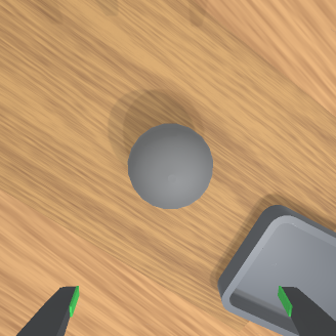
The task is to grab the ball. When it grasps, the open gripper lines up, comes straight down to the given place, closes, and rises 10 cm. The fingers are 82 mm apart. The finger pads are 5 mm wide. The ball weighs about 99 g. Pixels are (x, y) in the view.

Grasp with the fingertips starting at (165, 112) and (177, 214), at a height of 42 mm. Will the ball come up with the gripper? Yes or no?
Yes
